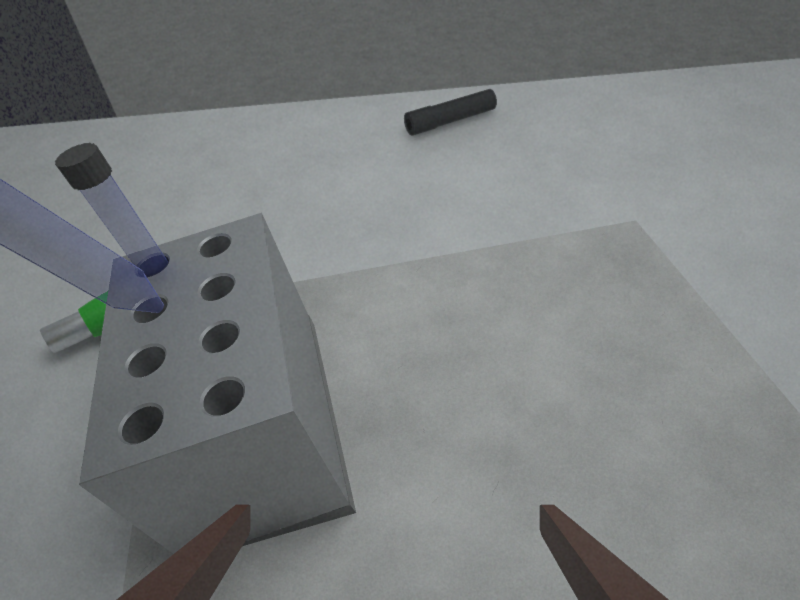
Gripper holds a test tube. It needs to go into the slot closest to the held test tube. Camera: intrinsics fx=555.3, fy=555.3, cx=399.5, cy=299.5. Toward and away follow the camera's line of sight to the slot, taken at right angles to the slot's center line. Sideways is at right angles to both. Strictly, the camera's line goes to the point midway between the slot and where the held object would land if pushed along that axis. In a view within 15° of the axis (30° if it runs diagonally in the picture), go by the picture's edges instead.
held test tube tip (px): (159, 308)
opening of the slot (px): (222, 395)
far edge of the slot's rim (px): (213, 383)
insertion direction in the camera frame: [0.18, 0.67, 0.72]
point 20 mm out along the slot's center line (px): (197, 362)
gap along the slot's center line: 4.39 cm
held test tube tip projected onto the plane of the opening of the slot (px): (219, 389)
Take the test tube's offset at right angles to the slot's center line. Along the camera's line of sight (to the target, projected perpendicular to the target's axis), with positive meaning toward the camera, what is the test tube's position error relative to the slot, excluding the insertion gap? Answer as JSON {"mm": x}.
{"mm": -3.2}
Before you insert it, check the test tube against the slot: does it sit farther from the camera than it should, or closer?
Farther
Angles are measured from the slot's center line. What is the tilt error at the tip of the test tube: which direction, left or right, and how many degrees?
Right, 19.5°
